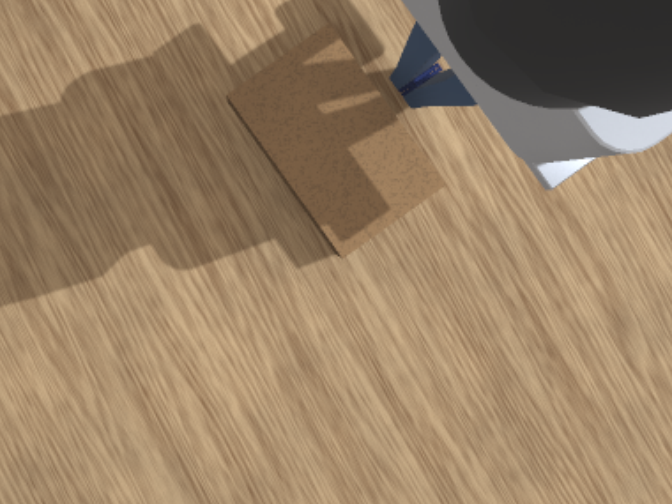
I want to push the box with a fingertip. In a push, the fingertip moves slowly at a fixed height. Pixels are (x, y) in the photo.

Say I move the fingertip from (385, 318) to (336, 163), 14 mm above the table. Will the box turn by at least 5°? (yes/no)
no
